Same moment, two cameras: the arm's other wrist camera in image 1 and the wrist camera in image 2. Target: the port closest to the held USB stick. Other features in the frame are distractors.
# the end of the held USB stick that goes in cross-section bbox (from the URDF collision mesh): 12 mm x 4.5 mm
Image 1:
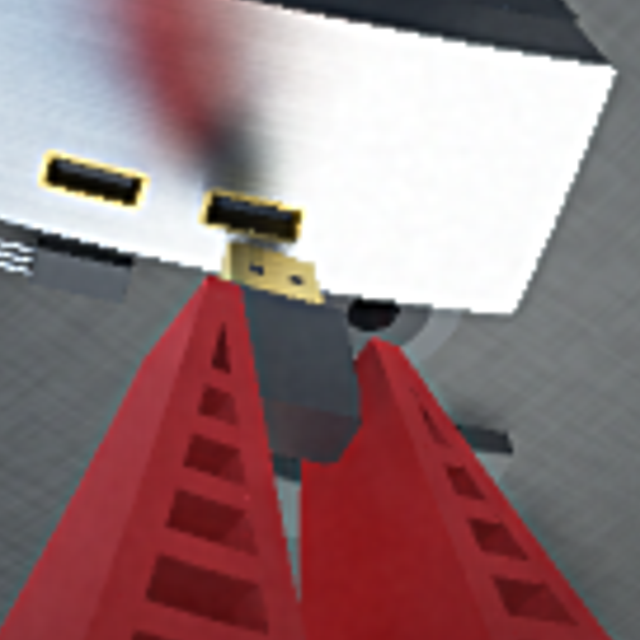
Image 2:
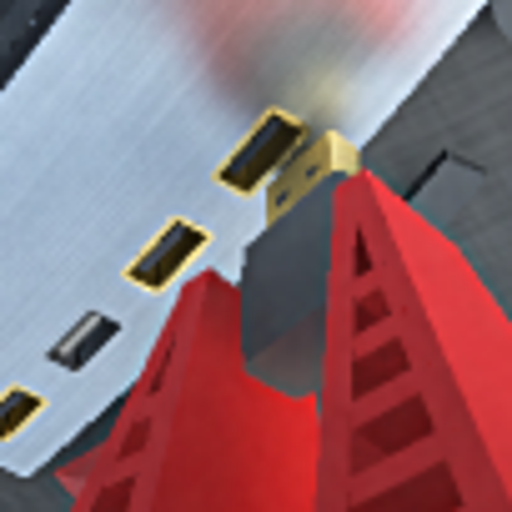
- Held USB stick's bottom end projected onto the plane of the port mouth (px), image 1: x=266, y=252
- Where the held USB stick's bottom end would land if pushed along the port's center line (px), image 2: x=310, y=155
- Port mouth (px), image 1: x=253, y=217
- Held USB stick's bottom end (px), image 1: x=267, y=263
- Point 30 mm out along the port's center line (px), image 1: x=261, y=360
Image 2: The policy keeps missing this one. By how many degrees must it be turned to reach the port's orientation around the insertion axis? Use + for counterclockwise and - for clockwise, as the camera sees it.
6°
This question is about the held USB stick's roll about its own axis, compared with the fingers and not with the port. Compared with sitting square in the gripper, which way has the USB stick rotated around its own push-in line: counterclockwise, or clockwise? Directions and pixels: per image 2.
It has rotated counterclockwise, by 9 degrees.
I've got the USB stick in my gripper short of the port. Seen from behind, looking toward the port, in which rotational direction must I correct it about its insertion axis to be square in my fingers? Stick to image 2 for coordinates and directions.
Clockwise
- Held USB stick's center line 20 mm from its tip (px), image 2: x=317, y=268
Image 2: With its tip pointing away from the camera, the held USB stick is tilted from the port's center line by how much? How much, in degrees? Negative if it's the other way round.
0
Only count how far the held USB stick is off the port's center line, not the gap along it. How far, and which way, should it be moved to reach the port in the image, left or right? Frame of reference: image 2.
6.0 mm left
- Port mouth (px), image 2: x=260, y=154
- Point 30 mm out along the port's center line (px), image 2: x=259, y=310
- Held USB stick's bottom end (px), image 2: x=310, y=167
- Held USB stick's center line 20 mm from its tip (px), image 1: x=274, y=357
